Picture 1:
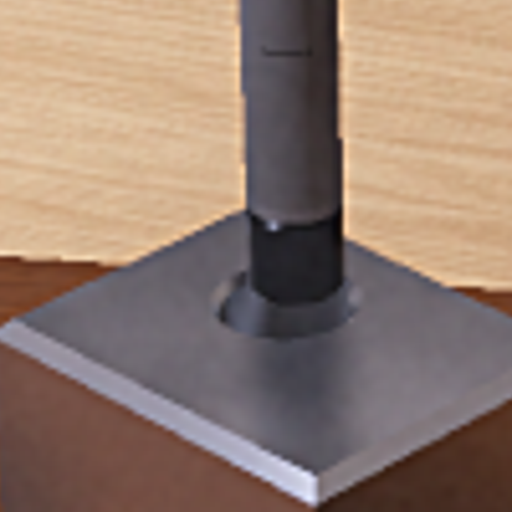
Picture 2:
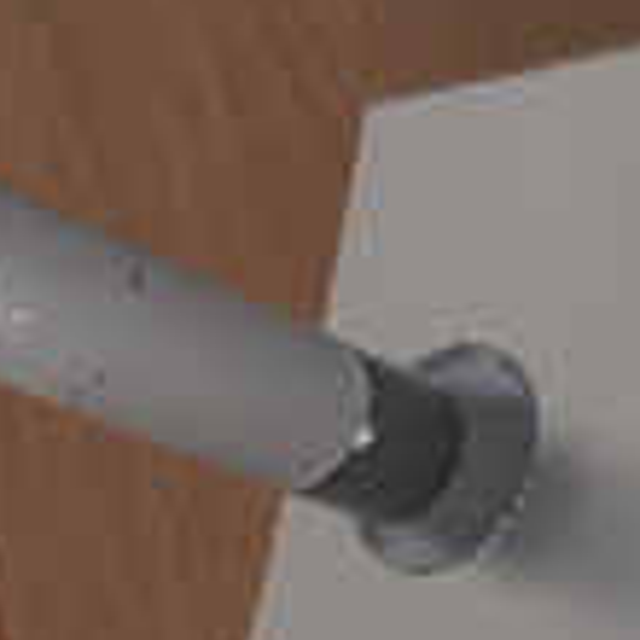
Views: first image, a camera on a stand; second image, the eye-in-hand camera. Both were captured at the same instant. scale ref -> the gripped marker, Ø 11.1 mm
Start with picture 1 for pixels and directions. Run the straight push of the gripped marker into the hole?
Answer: Yes. It's lined up and straight, so guide it straight in.
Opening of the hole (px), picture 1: (286, 300)
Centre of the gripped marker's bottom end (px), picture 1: (297, 286)
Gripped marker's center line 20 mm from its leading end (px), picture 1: (292, 134)
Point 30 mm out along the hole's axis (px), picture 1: (277, 72)
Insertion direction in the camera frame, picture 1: [-0.05, 0.86, 0.51]
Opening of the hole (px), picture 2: (442, 457)
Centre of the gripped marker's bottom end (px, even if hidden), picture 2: (412, 456)
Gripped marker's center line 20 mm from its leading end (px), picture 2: (221, 378)
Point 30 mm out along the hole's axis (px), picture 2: (149, 332)
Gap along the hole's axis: 1.1 mm
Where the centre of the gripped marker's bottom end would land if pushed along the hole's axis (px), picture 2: (422, 460)
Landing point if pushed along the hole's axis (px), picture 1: (297, 294)

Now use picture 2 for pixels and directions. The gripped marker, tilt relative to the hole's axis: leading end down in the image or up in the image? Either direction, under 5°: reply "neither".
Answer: neither
